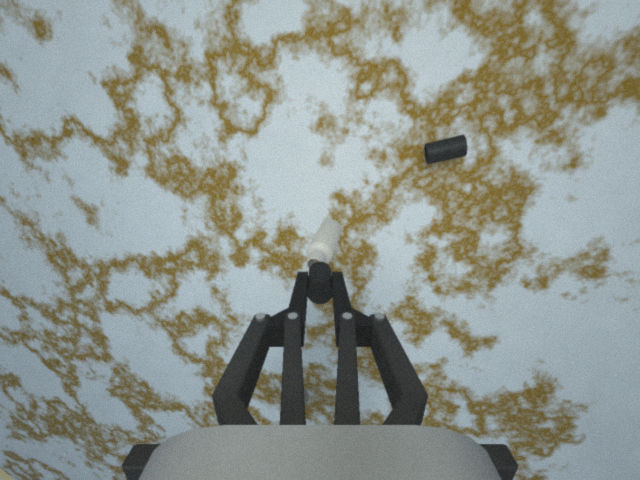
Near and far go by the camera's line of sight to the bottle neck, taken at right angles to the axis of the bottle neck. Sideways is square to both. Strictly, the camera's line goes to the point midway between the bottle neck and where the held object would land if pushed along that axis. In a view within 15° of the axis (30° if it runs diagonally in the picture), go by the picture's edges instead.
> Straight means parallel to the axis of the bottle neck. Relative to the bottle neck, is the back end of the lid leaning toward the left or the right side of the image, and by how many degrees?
Toward the right side, 10.6 degrees
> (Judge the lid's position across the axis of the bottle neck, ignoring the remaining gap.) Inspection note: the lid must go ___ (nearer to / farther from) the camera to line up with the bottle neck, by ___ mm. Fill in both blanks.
Nearer to, 2.0 mm
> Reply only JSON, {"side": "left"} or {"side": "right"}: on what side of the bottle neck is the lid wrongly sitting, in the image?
{"side": "right"}
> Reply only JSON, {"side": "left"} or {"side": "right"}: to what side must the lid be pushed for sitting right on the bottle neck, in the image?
{"side": "left"}
